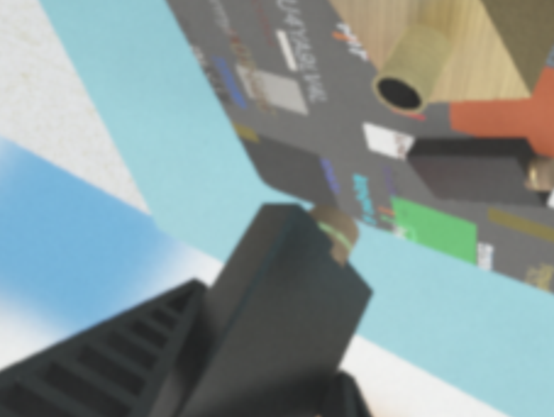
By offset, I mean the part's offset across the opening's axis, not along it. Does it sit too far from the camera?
No.
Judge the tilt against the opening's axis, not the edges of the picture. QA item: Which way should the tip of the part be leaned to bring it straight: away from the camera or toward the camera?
The tip should be leaned 7° toward the camera.
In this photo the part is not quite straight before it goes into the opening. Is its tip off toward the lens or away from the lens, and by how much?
Away from the lens, 7°
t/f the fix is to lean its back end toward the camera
false
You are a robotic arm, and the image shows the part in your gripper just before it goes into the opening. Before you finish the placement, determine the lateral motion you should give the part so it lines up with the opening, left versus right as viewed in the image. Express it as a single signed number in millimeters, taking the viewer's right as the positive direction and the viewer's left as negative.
-2.0 mm
